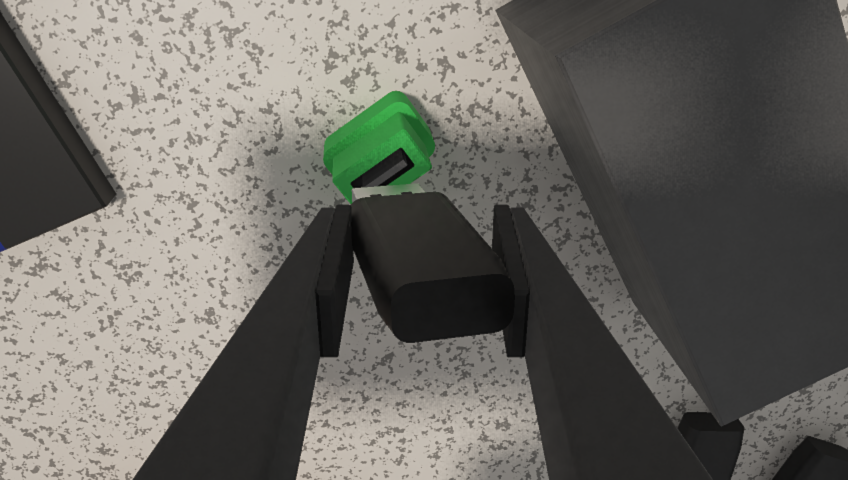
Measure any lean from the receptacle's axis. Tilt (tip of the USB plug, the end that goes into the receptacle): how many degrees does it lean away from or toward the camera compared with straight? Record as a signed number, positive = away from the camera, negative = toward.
3°
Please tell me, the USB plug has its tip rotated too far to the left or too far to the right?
Too far to the left.
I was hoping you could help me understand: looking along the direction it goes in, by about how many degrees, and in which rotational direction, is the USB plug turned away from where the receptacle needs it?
35° clockwise
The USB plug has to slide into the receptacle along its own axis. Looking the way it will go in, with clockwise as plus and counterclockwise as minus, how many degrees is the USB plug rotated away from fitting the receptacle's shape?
+35°
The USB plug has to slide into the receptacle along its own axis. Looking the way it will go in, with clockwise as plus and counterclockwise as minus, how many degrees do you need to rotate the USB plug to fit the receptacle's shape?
-35°
